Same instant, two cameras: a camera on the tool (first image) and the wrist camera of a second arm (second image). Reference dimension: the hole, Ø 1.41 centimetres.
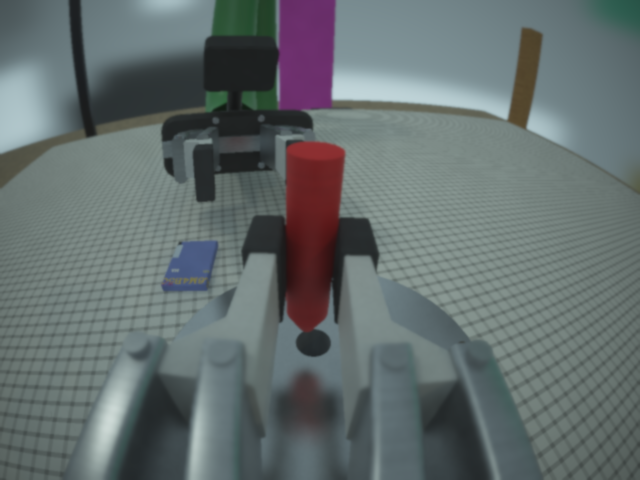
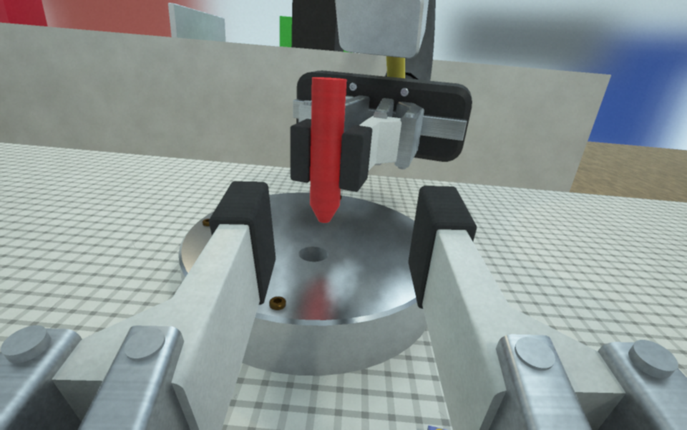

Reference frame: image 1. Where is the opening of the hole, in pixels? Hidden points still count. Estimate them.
(313, 342)
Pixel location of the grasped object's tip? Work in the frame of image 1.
(306, 325)
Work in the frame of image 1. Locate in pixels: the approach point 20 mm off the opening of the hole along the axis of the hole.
(314, 308)
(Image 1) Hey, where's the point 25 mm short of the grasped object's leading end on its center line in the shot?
(309, 271)
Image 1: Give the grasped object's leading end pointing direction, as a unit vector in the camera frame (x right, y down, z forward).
[-0.05, 0.81, 0.58]
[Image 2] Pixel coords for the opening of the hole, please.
(313, 253)
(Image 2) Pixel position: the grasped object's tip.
(324, 220)
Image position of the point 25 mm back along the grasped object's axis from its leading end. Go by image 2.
(326, 168)
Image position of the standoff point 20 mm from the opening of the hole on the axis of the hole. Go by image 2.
(315, 215)
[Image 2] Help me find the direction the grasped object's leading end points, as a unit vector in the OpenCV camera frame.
[-0.05, 0.92, 0.40]
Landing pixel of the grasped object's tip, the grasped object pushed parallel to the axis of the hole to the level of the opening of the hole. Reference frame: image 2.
(322, 250)
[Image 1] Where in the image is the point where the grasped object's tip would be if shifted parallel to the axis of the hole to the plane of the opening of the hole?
(305, 352)
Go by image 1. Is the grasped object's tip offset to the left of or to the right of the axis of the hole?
left
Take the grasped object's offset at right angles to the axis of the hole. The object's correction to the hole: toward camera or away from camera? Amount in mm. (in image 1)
Away from camera, 5 mm.
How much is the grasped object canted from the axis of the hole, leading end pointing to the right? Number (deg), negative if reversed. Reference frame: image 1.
-1
